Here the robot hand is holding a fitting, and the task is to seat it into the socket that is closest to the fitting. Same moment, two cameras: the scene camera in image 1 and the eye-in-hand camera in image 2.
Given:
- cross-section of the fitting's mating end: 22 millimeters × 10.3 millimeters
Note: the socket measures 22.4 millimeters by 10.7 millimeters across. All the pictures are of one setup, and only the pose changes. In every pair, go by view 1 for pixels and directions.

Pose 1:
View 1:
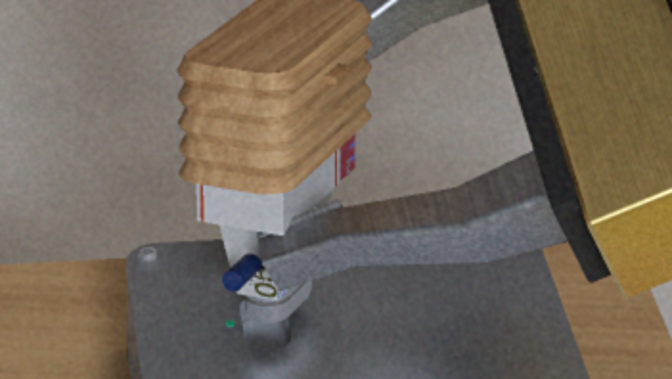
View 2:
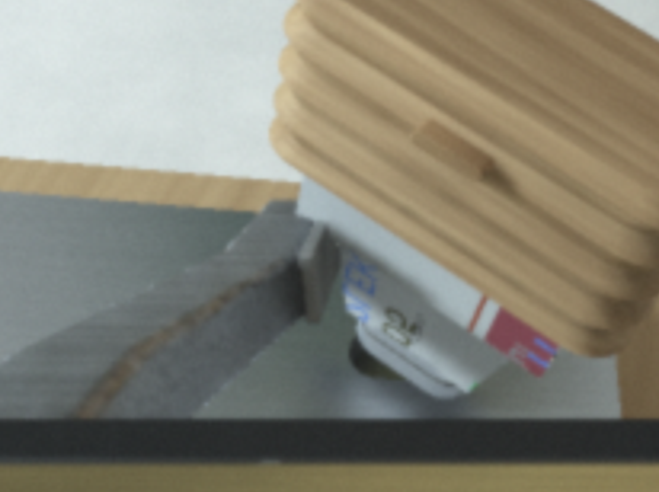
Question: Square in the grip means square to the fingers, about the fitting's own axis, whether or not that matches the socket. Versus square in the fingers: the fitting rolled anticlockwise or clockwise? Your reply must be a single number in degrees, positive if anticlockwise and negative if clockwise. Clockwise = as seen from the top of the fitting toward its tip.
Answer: -31
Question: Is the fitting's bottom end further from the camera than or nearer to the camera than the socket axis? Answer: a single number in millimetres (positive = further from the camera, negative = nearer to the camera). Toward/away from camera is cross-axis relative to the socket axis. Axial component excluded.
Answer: +0.5
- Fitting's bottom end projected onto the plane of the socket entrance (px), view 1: (277, 321)

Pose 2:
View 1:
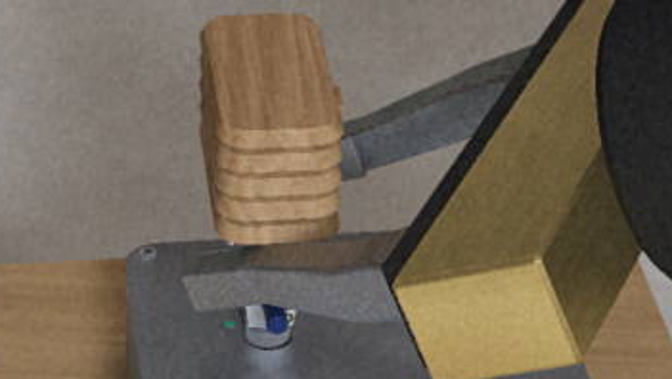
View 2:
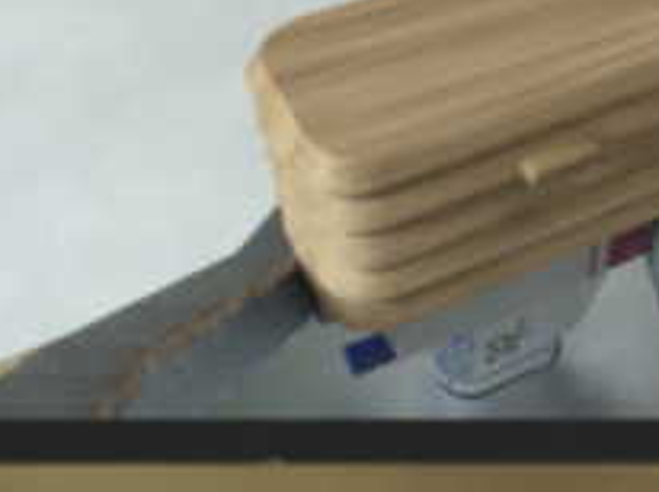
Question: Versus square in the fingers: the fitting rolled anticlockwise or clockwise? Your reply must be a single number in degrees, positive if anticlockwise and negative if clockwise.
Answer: +28
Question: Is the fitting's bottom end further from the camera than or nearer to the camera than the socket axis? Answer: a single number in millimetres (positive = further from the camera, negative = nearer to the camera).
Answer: -0.1
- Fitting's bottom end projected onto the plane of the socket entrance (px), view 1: (264, 322)

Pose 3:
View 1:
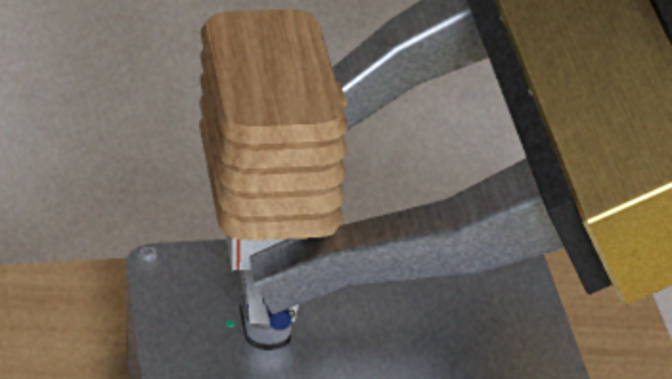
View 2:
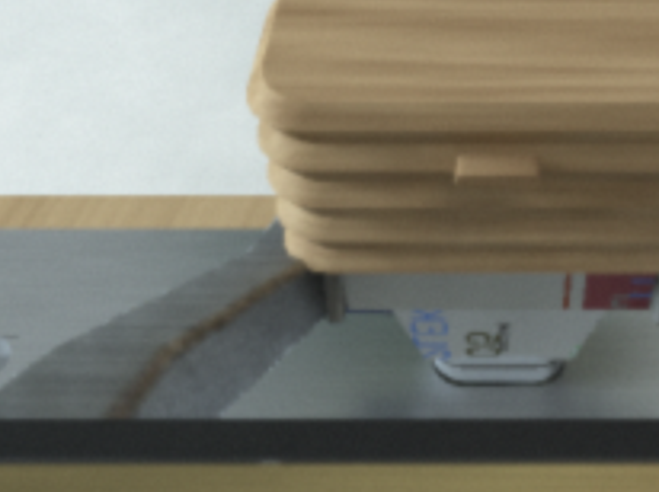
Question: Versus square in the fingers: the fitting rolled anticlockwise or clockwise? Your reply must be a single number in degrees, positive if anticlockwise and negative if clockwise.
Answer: 0
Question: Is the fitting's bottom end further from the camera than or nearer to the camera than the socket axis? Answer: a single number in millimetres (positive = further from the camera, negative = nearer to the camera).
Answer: 0.0
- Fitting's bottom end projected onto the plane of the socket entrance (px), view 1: (265, 322)

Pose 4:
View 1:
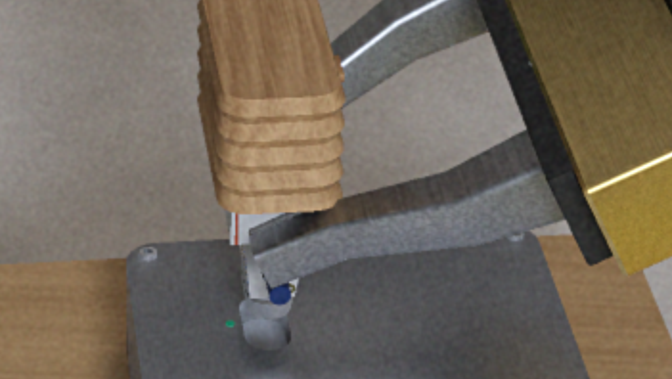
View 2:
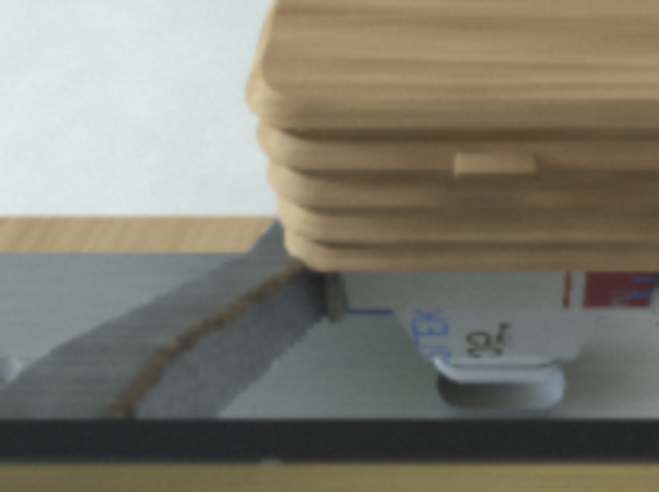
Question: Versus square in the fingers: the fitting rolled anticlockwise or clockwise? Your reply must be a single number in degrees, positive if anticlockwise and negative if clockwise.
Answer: 0
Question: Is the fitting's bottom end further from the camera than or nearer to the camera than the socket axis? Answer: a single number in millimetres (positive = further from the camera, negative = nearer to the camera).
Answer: -0.1
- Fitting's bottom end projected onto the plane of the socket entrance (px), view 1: (265, 322)

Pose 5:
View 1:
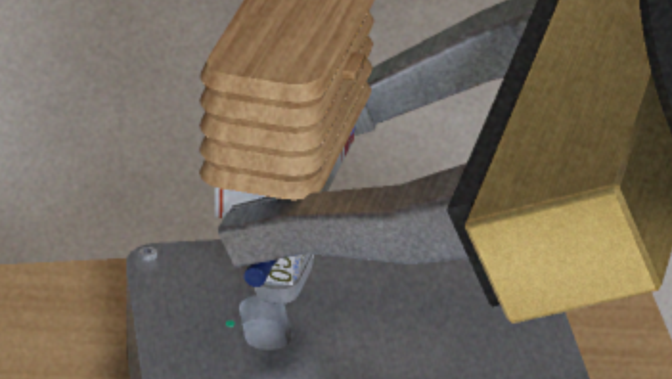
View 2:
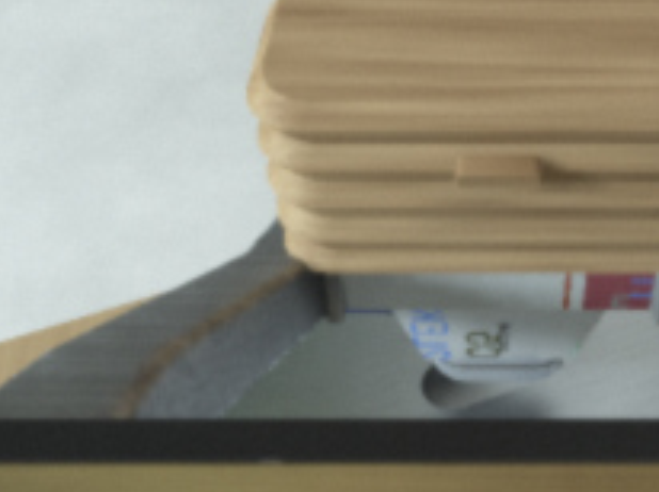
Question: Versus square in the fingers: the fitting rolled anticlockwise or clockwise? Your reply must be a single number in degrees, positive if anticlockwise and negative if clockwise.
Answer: 0
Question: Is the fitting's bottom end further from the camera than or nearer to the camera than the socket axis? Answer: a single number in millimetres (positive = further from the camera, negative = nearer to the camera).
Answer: +2.1
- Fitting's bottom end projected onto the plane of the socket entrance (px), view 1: (283, 317)
